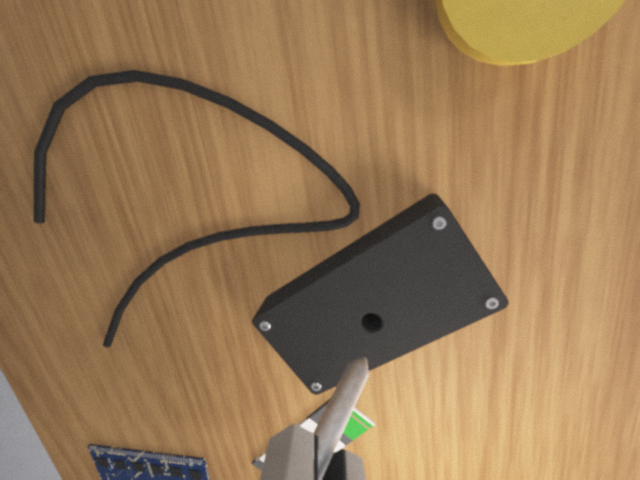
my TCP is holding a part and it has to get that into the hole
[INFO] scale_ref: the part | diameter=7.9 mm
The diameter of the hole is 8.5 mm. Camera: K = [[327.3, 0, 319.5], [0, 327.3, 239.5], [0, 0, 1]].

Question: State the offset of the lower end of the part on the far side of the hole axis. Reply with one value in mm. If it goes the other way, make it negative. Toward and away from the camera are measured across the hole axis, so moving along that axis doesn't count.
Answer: 0.5

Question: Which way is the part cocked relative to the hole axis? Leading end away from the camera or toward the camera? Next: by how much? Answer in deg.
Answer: Toward, 25°

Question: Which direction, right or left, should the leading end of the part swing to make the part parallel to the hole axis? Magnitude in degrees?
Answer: Left, 21°
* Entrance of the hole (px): (371, 322)
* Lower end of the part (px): (363, 358)
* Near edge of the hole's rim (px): (371, 313)
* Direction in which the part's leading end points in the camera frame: [0.49, -0.64, 0.59]
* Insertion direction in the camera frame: [0.16, -0.34, 0.93]
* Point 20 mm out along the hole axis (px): (370, 355)
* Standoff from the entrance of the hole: 21.3 mm
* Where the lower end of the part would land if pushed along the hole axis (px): (365, 323)
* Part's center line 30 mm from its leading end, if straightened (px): (359, 433)
